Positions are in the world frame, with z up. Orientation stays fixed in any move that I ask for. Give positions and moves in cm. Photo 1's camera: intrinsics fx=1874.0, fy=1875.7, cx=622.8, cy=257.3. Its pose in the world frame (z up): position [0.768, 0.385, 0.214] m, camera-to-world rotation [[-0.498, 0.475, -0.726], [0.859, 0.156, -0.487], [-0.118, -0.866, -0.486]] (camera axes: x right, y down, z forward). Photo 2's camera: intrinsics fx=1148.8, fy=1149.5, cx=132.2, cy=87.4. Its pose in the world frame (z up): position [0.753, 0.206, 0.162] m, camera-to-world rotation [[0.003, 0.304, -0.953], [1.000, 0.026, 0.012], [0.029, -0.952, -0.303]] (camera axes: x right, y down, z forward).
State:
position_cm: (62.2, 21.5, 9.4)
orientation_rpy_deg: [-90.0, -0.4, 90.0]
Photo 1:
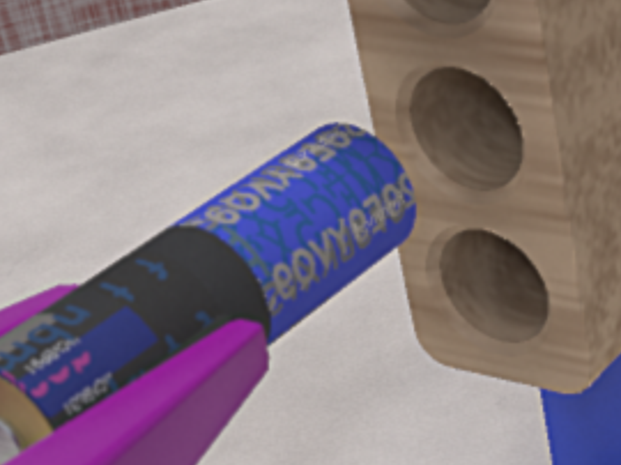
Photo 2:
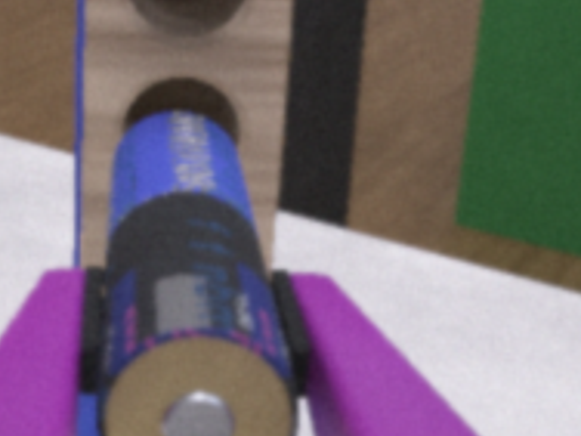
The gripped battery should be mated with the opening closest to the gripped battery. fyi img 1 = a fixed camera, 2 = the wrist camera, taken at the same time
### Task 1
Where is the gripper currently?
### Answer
(62.2, 21.5, 9.4)
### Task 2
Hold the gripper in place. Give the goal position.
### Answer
(62.2, 21.5, 9.4)
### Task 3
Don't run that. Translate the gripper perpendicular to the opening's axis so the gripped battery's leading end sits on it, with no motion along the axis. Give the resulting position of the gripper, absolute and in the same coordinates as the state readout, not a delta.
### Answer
(62.2, 21.7, 9.2)
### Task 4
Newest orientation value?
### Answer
[-90.0, -0.4, 90.0]
